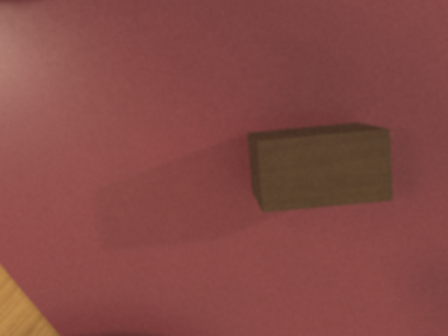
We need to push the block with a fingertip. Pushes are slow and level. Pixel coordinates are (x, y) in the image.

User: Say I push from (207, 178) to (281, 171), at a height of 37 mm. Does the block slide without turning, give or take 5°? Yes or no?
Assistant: Yes
